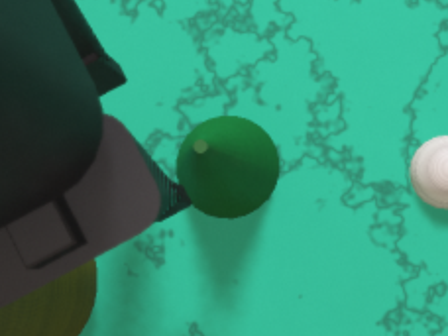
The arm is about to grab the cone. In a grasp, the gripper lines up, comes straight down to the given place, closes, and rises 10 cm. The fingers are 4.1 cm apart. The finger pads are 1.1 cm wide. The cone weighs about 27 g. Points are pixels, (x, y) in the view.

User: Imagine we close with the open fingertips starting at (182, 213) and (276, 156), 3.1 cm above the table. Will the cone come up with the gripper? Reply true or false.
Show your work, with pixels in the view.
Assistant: Way in: clear.
The fingers overlap it by 0.9 cm from their tips.
They meet a corner or a slope.
That's too steep for friction to hold.
Answer: false
